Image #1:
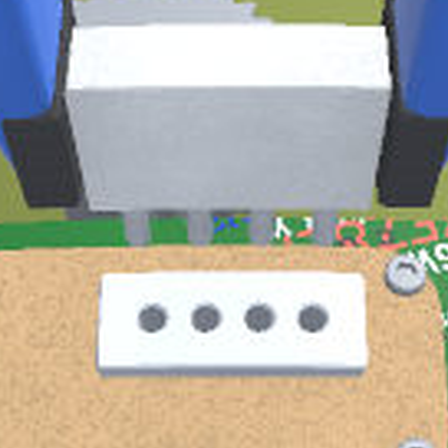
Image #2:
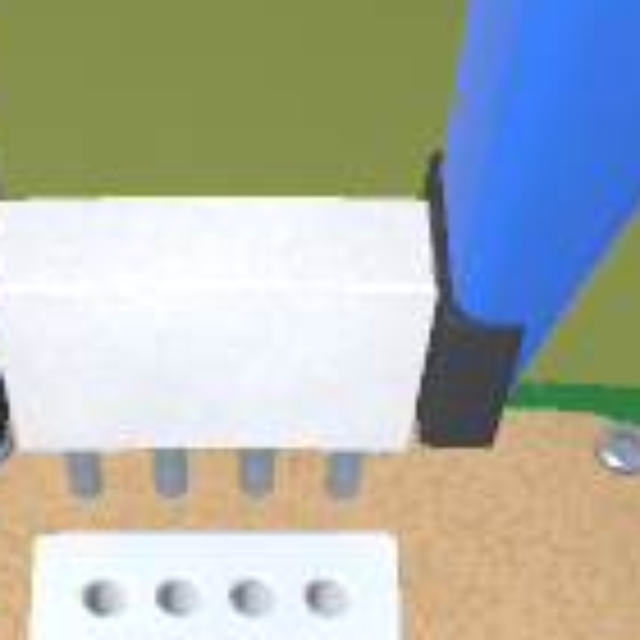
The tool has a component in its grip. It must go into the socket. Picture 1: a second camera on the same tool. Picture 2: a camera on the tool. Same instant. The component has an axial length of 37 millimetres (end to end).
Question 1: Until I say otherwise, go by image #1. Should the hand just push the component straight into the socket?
Yes. It's lined up and straight, so slide it straight in.
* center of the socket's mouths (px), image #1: [231, 317]
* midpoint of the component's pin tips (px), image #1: [230, 236]
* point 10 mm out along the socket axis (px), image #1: [230, 286]
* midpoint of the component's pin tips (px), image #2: [214, 483]
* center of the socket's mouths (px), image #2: [216, 594]
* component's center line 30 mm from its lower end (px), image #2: [211, 293]
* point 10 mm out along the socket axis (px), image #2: [216, 550]
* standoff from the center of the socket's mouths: 24 mm
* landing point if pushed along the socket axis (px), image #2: [215, 594]
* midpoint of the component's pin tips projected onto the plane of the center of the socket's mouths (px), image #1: [232, 317]

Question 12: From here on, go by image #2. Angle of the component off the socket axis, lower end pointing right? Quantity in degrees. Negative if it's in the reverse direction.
0
